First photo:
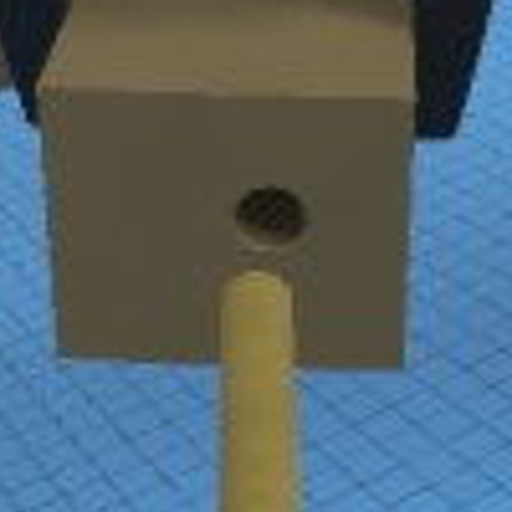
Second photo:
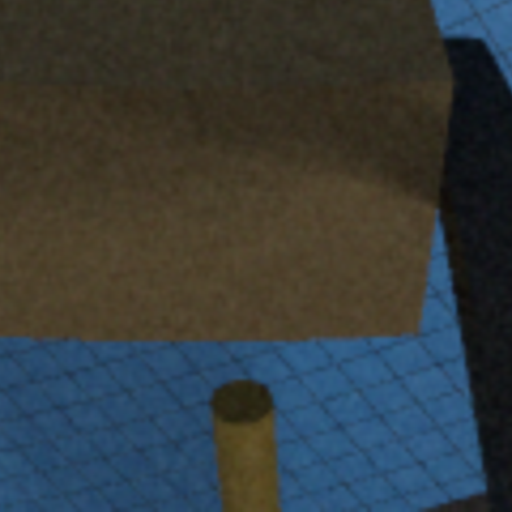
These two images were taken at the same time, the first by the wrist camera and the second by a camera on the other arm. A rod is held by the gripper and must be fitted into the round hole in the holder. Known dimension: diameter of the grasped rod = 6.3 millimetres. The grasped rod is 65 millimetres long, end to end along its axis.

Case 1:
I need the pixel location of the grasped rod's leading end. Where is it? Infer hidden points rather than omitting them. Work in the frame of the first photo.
(256, 300)
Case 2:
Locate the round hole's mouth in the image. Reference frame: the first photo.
(269, 219)
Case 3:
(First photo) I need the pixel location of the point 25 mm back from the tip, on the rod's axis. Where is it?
(258, 481)
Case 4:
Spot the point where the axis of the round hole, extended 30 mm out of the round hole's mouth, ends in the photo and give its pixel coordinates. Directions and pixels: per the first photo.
(249, 398)
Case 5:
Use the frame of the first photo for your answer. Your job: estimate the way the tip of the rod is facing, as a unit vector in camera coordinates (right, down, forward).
[-0.02, -0.33, 0.94]
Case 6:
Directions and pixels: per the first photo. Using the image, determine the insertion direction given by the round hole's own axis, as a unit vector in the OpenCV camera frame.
[0.05, -0.33, 0.94]
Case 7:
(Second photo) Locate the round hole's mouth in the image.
(243, 229)
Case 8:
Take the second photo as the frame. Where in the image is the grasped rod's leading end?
(241, 401)
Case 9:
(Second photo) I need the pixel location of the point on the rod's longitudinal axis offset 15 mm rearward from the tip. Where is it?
(248, 482)
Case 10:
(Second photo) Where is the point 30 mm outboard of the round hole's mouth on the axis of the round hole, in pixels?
(237, 419)
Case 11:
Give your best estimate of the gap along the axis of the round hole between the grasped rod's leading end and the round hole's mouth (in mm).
21.2 mm
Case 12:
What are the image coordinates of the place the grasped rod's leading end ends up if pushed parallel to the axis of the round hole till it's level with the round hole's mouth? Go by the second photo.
(246, 262)
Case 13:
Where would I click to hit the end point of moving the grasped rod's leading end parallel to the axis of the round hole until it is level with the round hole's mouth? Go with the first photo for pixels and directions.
(270, 182)
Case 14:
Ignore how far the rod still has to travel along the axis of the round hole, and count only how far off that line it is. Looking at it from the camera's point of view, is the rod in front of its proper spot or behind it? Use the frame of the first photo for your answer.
front
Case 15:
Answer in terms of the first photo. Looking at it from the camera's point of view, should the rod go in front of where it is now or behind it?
behind
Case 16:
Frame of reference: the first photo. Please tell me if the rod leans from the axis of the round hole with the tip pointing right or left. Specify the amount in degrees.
Left, 4.1°
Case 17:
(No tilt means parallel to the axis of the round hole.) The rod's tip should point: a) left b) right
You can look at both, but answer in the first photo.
b
